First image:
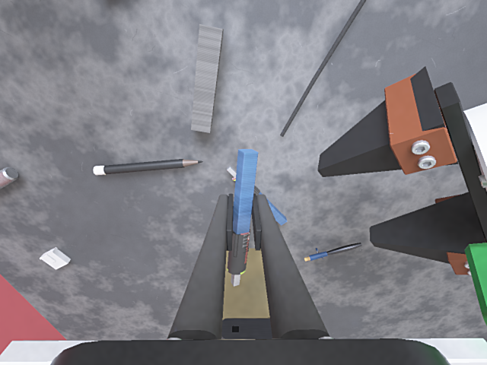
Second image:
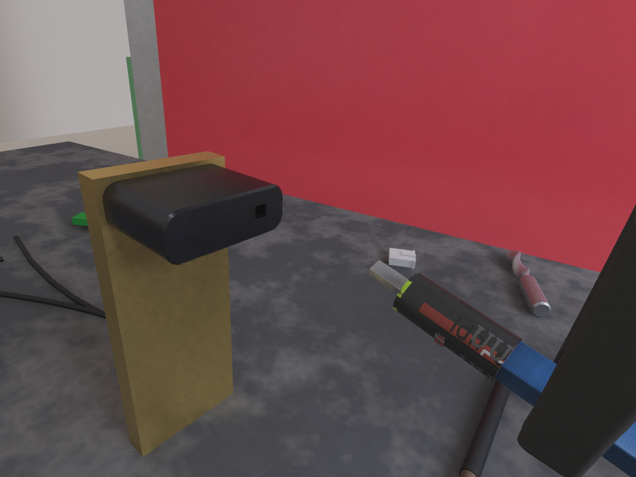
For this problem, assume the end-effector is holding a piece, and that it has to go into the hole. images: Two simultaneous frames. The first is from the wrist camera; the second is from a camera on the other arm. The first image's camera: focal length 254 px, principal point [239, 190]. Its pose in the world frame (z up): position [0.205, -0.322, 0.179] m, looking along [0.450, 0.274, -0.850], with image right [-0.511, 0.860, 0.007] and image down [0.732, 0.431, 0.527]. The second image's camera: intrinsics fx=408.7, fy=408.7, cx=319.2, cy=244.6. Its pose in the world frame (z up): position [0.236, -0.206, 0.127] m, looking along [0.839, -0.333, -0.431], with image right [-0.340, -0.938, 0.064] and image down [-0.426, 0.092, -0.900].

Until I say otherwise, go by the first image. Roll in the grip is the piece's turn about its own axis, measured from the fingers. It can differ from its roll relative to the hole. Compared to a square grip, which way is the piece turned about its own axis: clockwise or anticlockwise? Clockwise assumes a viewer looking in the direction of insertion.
anticlockwise

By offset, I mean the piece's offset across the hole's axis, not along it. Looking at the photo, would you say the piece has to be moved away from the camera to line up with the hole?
No

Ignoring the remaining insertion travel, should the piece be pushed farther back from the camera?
No.

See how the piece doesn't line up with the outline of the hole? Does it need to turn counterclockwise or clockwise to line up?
clockwise

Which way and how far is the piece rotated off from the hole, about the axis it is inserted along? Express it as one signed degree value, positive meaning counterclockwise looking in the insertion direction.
+26°

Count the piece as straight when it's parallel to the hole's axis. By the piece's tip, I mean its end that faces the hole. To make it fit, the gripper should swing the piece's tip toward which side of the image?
Right

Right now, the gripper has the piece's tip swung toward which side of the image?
Left

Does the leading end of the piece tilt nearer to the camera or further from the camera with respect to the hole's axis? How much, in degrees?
nearer, 10 degrees

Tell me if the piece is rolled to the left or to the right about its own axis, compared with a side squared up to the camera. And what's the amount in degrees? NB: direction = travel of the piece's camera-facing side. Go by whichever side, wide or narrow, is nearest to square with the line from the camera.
Hard to tell from this view: somewhere between 9 degrees right and 49 degrees right. A closer look or another angle would help.
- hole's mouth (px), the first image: [235, 329]
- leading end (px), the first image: [235, 283]
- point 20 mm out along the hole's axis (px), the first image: [235, 311]
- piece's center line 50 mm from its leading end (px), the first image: [242, 211]
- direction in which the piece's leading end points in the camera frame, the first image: [-0.08, 0.92, 0.37]
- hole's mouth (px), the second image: [260, 211]
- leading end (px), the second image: [374, 268]
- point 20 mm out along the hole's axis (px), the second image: [307, 230]
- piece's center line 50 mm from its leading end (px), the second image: [560, 396]
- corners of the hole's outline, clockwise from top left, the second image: [255, 206], [266, 203], [265, 216], [255, 220]
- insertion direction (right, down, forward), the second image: [-0.77, -0.32, 0.55]
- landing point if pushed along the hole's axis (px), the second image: [260, 221]
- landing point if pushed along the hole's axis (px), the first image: [235, 324]
